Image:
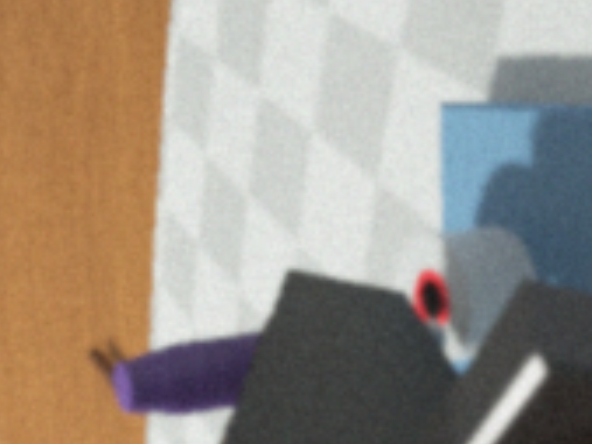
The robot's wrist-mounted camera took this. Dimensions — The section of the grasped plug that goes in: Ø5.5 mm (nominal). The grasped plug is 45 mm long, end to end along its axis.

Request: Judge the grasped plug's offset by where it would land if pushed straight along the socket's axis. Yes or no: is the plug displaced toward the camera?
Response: Yes

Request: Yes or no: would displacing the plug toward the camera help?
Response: No

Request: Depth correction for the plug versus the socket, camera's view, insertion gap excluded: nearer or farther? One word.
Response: farther

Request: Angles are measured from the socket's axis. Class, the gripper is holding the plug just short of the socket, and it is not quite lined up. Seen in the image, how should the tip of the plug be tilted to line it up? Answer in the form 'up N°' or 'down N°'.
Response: up 2°

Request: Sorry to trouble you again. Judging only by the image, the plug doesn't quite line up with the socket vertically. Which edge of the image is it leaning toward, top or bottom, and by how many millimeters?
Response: Bottom, 5.5 mm

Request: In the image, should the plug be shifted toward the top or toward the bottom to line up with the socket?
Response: Toward the top

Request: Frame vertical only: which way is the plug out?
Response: Toward the bottom

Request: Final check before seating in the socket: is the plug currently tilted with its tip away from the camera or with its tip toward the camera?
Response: It is tilted with its tip 2° away from the camera.
